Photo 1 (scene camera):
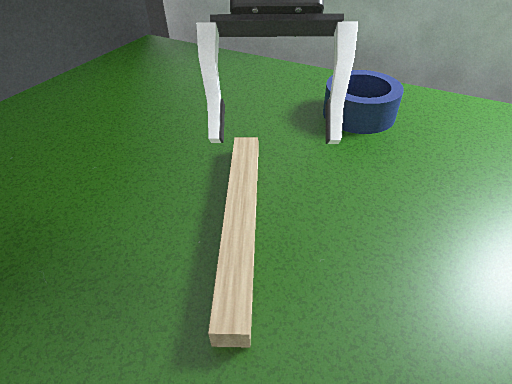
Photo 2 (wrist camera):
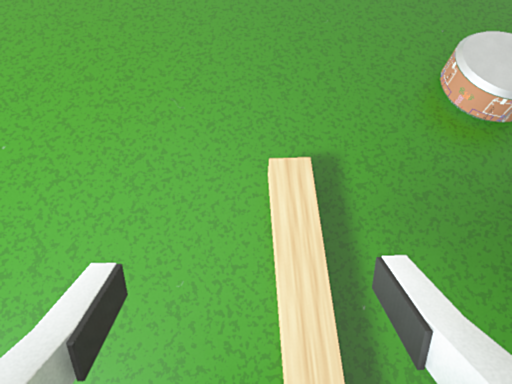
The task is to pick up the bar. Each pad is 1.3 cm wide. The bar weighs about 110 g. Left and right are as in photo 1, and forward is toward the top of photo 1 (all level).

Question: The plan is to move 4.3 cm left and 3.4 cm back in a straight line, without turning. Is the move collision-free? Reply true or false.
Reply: true
